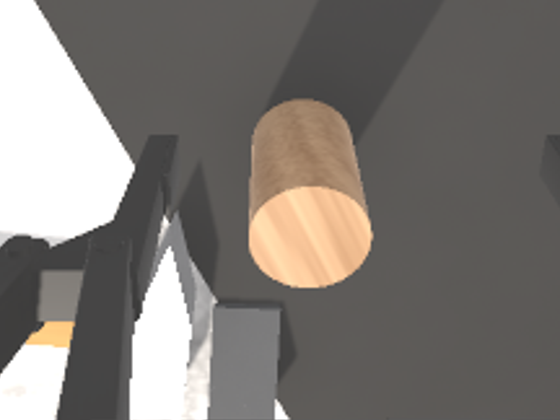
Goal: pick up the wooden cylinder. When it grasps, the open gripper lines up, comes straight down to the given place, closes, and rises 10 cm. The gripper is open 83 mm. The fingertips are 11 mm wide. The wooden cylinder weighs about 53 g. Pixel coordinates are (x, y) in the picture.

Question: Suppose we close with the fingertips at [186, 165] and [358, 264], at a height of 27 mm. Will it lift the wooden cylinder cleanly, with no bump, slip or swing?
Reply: No.
